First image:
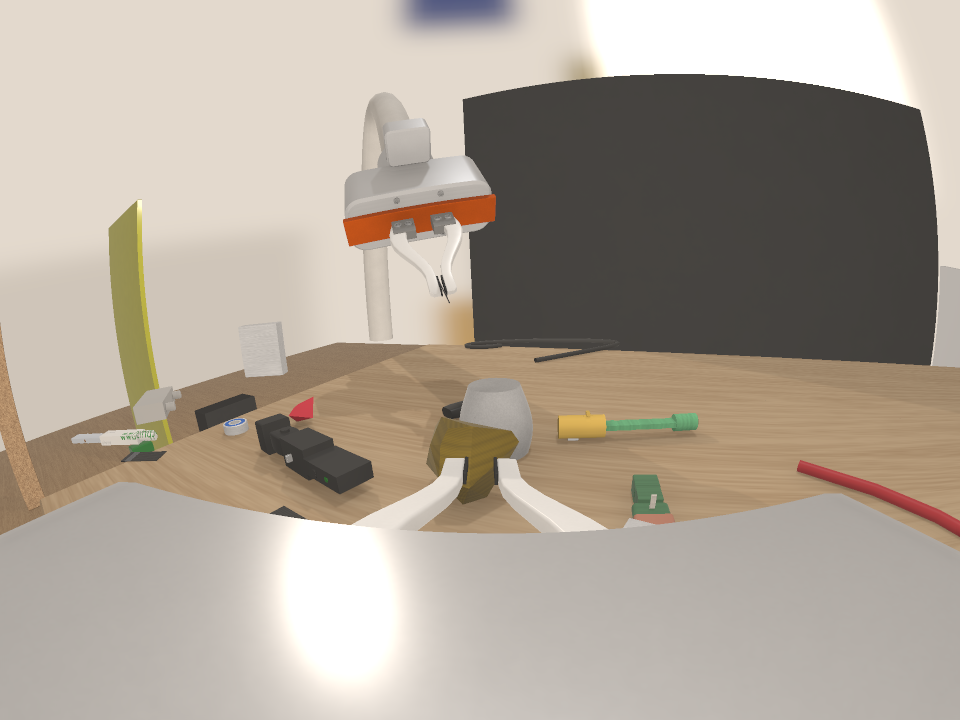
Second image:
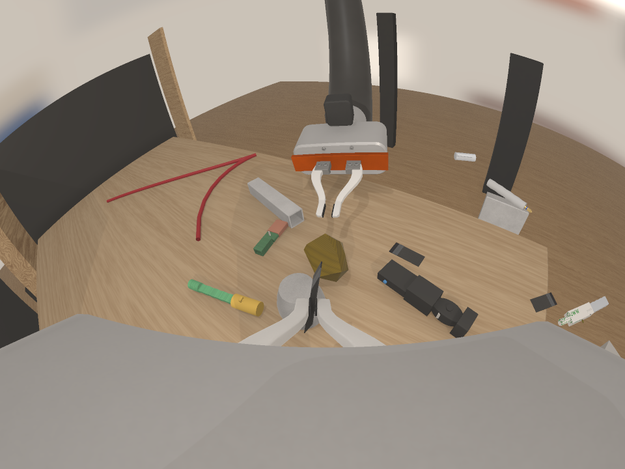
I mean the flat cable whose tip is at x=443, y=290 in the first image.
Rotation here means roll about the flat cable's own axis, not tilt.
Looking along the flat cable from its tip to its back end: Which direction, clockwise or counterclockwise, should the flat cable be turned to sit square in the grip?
clockwise
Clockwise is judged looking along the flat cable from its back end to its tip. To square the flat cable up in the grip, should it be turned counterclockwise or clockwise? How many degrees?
15° counterclockwise
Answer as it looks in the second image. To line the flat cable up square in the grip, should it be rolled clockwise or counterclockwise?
counterclockwise
